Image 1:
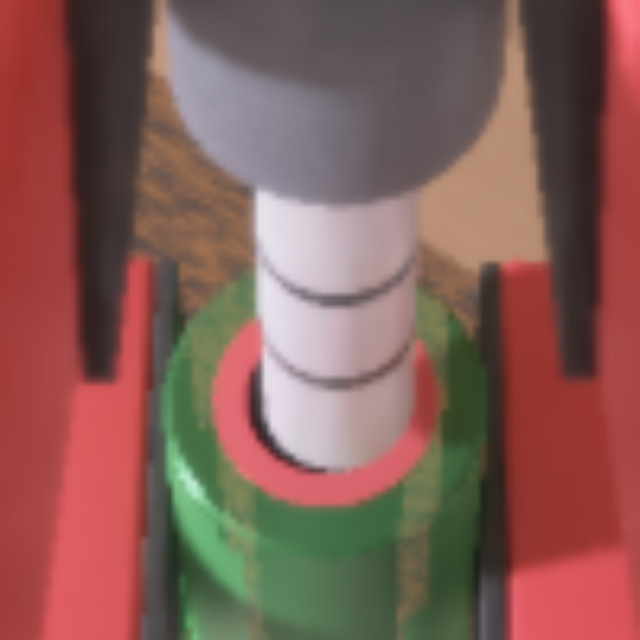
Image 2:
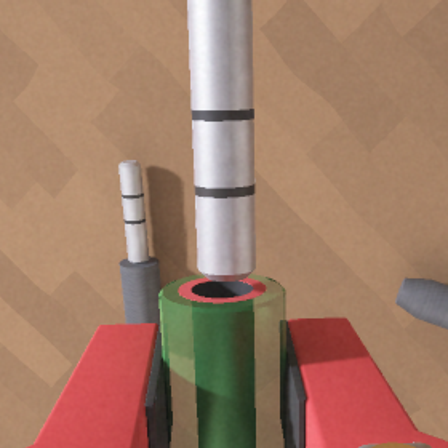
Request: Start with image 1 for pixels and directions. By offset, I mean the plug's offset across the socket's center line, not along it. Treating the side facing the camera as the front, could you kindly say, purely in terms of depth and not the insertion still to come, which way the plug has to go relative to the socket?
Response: Toward the back
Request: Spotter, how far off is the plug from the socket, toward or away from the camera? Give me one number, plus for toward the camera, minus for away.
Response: +1.2 mm
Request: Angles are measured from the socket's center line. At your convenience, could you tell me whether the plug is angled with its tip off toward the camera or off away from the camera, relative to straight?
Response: Toward
